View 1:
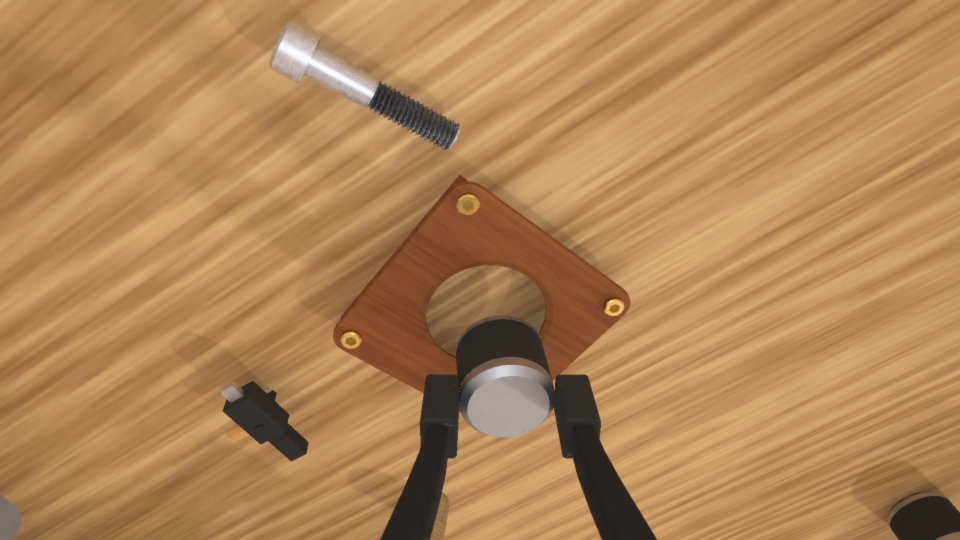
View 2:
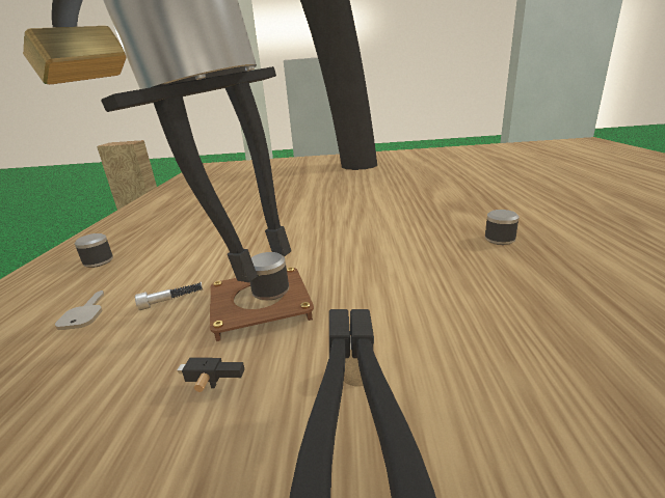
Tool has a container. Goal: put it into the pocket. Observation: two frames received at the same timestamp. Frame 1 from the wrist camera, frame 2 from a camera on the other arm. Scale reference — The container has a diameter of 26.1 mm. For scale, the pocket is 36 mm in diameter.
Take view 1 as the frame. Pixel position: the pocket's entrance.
[486, 318]

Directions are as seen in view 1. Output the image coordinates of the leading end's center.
[498, 346]

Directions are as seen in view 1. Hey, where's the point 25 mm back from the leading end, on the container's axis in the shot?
[508, 404]

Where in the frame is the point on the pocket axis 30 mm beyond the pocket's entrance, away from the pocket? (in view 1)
[498, 387]

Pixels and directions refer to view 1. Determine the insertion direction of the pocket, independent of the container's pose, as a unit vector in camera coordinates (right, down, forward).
[-0.09, -0.53, 0.85]

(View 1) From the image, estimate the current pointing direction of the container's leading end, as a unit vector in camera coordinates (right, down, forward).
[-0.08, -0.52, 0.85]

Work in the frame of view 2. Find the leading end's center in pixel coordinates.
[271, 292]

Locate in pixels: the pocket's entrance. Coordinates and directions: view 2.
[259, 293]

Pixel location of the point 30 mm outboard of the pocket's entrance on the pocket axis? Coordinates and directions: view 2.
[252, 256]

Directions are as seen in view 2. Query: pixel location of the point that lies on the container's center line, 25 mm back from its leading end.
[265, 260]

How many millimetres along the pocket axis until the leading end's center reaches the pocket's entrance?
2.2 mm

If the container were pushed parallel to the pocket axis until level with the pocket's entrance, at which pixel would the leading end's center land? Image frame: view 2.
[271, 294]

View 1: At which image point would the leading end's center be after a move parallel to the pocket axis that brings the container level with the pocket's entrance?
[497, 342]

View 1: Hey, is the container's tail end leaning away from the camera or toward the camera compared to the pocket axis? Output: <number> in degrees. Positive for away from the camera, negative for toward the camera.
-1

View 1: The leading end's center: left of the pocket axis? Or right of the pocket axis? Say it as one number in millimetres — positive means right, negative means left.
2.0

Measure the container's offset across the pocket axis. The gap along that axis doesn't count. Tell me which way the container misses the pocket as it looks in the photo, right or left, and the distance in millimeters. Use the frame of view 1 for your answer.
Right, 2.0 millimeters

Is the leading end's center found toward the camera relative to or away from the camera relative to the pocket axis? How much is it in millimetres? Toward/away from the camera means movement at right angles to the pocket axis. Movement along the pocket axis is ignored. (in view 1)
away, 9.5 mm

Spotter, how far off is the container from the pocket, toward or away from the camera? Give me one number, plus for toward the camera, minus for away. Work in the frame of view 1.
-9.5 mm
